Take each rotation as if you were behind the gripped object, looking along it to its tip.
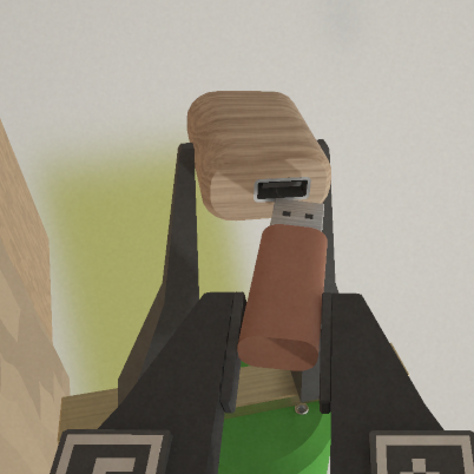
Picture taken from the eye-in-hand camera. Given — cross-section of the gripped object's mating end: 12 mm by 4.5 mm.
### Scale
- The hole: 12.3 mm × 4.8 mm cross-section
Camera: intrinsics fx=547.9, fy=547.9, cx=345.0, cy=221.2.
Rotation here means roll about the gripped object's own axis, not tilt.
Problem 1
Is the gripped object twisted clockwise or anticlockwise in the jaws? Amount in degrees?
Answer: 6 degrees clockwise
